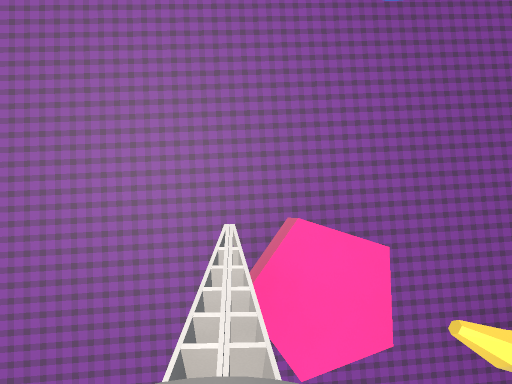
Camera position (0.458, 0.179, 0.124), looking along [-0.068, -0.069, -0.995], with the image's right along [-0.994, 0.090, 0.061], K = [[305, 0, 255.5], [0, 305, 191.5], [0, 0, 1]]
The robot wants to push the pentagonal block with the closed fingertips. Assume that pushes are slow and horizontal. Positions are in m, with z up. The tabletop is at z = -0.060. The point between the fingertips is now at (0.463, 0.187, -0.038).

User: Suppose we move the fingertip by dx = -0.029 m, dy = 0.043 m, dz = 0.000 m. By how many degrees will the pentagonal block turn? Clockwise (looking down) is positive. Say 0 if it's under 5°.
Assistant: -42
